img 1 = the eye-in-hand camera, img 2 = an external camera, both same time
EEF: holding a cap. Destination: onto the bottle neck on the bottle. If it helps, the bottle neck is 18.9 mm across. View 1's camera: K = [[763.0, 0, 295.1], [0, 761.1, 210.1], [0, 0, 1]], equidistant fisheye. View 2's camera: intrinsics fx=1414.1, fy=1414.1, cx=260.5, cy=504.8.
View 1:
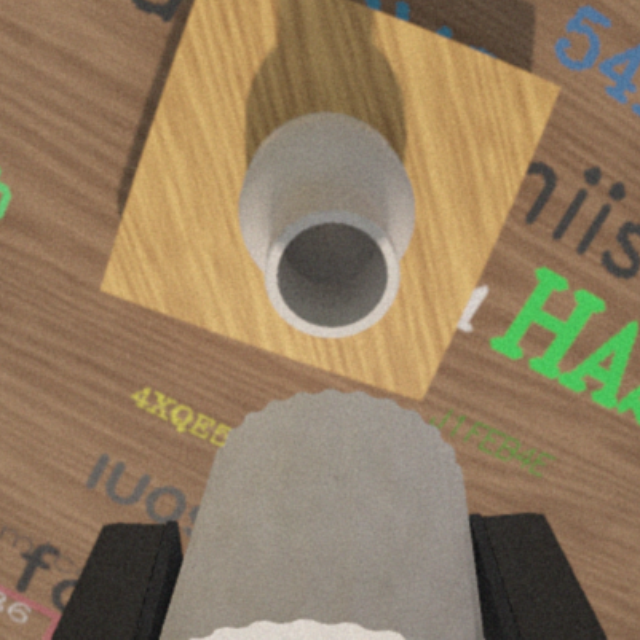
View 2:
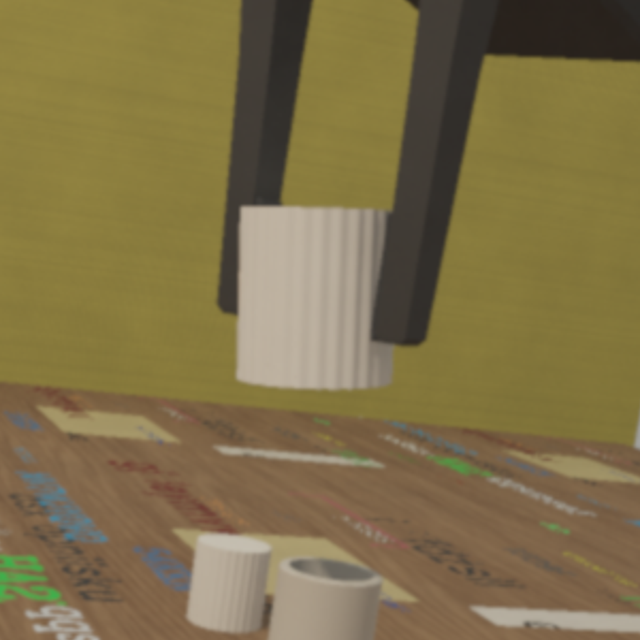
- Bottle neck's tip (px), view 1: (332, 276)
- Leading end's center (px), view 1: (336, 494)
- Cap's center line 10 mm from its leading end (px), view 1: (330, 561)
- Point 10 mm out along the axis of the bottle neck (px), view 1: (334, 302)
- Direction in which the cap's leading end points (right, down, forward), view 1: [0.09, -0.33, 0.94]
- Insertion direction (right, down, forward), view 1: [0.02, -0.24, 0.97]
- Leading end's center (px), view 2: (314, 380)
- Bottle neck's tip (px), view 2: (331, 569)
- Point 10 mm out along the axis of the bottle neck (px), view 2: (339, 515)
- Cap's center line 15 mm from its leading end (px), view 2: (317, 290)
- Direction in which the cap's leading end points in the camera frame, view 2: [-0.02, 0.98, 0.19]
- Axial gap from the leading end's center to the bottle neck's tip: 34.2 mm
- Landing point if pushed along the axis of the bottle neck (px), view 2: (285, 574)
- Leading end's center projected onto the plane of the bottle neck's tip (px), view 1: (329, 356)

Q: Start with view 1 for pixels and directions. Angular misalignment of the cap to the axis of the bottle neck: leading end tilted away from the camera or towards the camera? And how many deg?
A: 5 degrees towards

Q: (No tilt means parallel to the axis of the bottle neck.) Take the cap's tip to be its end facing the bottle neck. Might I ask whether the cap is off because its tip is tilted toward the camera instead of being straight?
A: Yes

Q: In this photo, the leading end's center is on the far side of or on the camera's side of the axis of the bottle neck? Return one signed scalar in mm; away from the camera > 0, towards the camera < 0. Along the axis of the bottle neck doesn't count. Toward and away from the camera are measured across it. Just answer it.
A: 12.1

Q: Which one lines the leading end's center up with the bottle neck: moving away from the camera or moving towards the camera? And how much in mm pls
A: 12.1 mm towards

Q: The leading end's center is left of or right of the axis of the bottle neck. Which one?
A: Left

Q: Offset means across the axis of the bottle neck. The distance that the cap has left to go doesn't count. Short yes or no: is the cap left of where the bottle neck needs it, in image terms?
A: Yes
